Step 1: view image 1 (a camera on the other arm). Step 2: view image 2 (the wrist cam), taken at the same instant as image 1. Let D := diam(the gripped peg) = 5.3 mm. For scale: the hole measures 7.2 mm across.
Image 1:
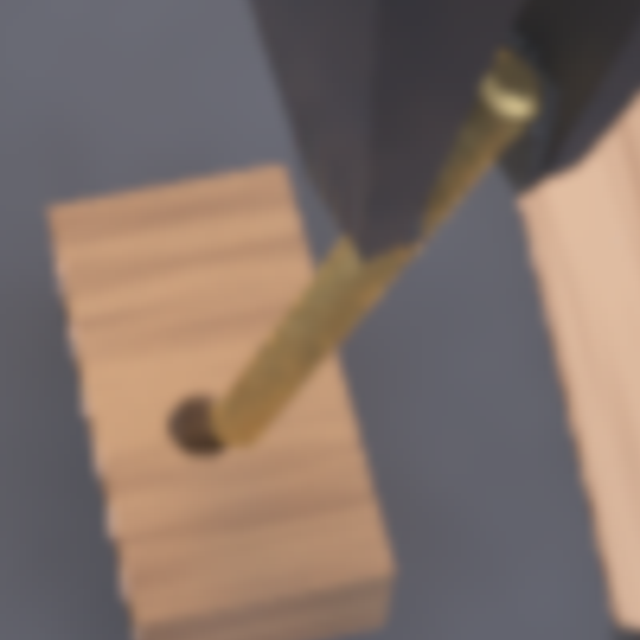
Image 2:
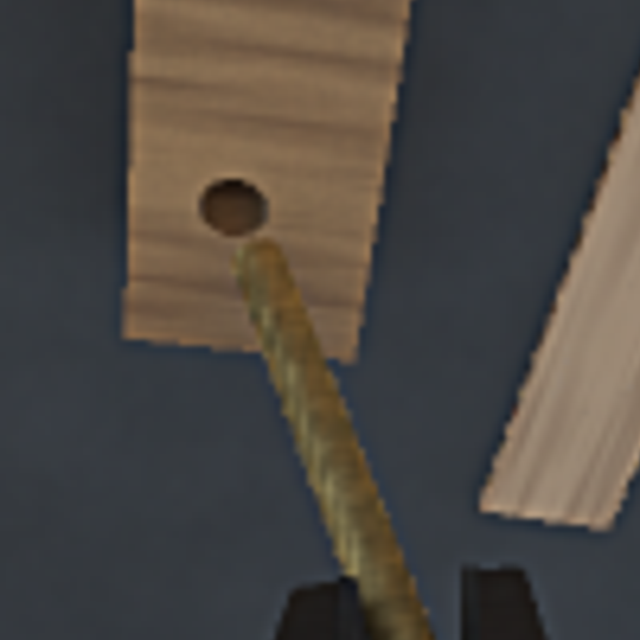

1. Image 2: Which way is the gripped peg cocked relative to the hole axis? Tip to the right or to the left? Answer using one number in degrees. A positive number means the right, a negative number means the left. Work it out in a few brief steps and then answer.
Tip at (255, 253)
30 mm back along its center line: (341, 478)
If it were straight, that would be at (235, 464)
The difference has a component of 107.5 px to the right
At about 11.21 px/mm, that's 107.5 / 11.21 = 9.6 mm
Its tail end leans asin(9.6 / 30) = 19° that way, so its tip points to the left
So: -19
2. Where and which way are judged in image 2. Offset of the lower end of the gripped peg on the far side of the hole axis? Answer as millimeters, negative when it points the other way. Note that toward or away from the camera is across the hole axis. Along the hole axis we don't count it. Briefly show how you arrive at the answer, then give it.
Image 2: tip at (255, 253), hole at (233, 208)
Image 1: tip at (234, 426), hole at (203, 425)
Let g be the gap along the axis, d the offset away from image 2's camera, and s the offset to the right in image 2
s ≈ 2.6 mm
In image 2 it looks 4.2 mm out along the axis: 0.6 g + 0.8 d - 0.01 s = 4.2
In image 1 it looks -0.2 mm out along the axis: 0.44 g - 0.89 d + 0.15 s = -0.2
Solving: g = 3.7 mm, d = 2.5 mm
So: 2.5
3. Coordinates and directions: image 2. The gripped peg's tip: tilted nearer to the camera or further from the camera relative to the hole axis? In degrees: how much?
nearer, 4°
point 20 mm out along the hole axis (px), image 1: (199, 326)
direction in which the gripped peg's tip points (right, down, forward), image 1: [-0.33, 0.37, 0.87]
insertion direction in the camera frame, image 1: [-0.01, 0.40, 0.92]
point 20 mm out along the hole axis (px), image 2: (219, 338)
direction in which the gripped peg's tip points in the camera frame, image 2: [-0.33, -0.75, 0.58]
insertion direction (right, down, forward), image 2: [-0.02, -0.71, 0.71]
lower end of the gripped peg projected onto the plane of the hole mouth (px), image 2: (257, 230)
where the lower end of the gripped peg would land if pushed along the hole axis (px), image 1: (234, 442)
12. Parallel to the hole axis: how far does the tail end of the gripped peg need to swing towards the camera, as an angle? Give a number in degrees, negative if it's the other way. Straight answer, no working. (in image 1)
-1
